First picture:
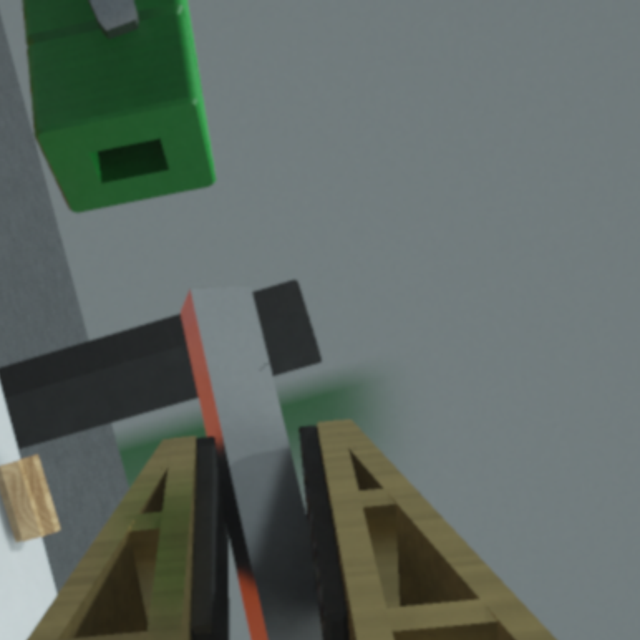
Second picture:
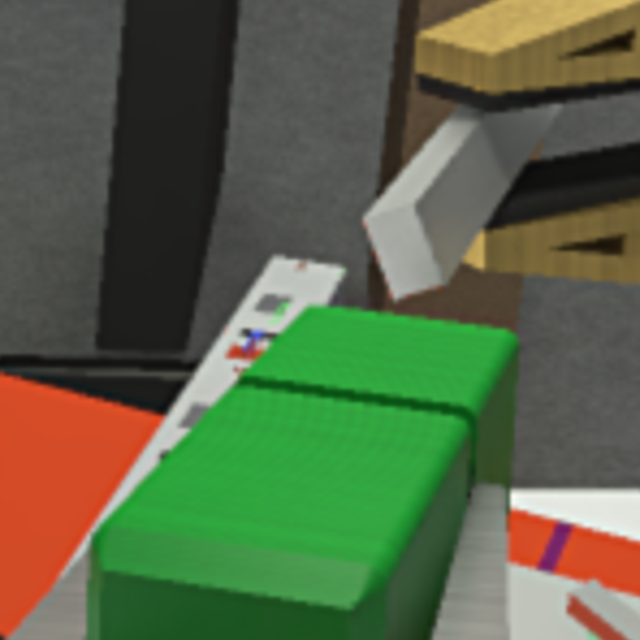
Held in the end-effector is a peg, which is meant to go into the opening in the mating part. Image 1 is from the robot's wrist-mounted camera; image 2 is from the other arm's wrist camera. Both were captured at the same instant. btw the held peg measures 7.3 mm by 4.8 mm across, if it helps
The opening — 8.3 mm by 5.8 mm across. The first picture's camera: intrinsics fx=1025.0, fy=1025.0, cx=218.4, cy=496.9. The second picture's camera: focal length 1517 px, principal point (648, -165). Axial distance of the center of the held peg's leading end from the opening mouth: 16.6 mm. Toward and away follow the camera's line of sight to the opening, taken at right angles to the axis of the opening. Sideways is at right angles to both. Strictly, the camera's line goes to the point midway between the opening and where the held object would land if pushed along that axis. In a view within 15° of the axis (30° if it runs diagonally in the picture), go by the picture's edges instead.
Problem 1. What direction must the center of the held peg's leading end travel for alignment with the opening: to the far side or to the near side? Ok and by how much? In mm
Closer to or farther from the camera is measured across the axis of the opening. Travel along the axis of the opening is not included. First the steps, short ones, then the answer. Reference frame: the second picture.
The second picture: tip at (403, 252), opening at (403, 440)
The first picture: tip at (214, 298), opening at (130, 161)
Let g be the gap along the axis, d the offset away from the second picture's camera, and s the offset to the right in the second picture
s ≈ -8.5 mm
In the second picture it looks 11.7 mm out along the axis: 0.52 g - 0.85 d - 0.06 s = 11.7
In the first picture it looks 16.0 mm out along the axis: 0.79 g + 0.39 d - 0.47 s = 16.0
Solving: g = 16.7 mm, d = -3.0 mm
So: 3.0 mm to the far side
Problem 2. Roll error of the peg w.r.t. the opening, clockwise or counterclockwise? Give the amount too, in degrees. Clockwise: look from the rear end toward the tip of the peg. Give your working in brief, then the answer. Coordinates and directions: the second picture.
Across its tip, its midline runs from (387, 212) to (419, 293)
Matched to the opening, that would run from (405, 210) to (402, 294)
So it's rolled about 23° clockwise
So: 23° clockwise
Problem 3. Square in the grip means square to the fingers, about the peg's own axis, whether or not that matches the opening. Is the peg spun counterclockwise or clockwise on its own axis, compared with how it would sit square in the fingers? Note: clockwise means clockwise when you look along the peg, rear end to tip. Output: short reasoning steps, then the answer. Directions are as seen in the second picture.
Across its tip, its midline runs from (387, 212) to (419, 293)
Square in the fingers, that would run from (403, 210) to (403, 294)
So it's rolled about 21° clockwise
So: clockwise
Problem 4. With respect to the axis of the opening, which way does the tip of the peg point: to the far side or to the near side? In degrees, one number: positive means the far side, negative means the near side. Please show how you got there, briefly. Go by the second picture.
Tip at (403, 252)
30 mm back along its center line: (495, 129)
If it were straight, that would be at (492, 148)
The difference has a component of 16.4 px to the near side
At about 9.41 px/mm, that's 16.4 / 9.41 = 1.7 mm
Its rear end leans asin(1.7 / 30) = 3° that way, so its tip points to the far side
So: 3
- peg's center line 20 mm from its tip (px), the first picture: (251, 455)
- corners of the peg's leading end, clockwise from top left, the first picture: (189, 287), (250, 286), (238, 308), (180, 310)
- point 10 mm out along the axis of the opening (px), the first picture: (139, 234)
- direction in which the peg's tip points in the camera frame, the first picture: [-0.20, -0.92, 0.34]
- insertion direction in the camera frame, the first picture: [-0.13, -0.94, 0.33]
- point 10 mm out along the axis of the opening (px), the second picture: (442, 379)
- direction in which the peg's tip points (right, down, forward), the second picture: [-0.15, 0.15, -0.98]
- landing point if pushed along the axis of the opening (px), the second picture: (333, 335)
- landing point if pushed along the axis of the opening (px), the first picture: (196, 178)
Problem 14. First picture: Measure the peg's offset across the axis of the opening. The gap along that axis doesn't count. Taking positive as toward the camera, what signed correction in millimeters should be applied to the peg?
+4.9 mm
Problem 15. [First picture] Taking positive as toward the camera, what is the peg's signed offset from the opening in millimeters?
-4.9 mm
